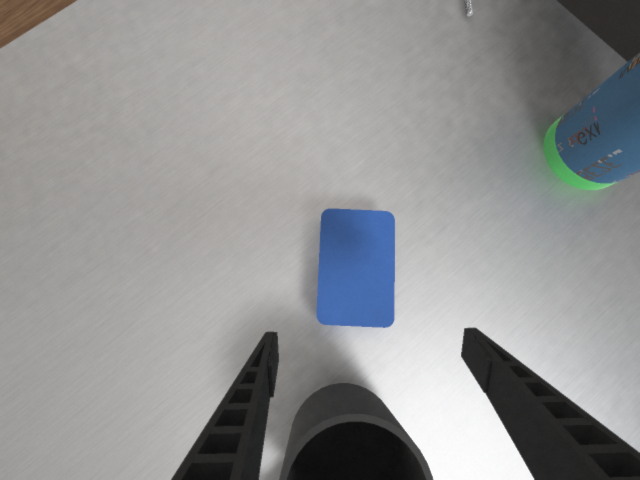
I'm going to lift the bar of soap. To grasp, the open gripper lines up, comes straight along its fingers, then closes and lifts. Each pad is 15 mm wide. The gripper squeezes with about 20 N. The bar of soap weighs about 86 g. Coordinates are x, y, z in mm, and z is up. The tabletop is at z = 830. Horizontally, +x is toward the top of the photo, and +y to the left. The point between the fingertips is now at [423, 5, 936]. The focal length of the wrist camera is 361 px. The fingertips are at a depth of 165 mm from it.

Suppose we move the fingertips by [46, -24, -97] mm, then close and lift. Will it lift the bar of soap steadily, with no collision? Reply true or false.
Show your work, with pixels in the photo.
Open fingertips: [326, 271] and [438, 269]
Their height above the table: 9 mm
Way in: a finger hits the bar of soap at [325, 294].
Answer: false
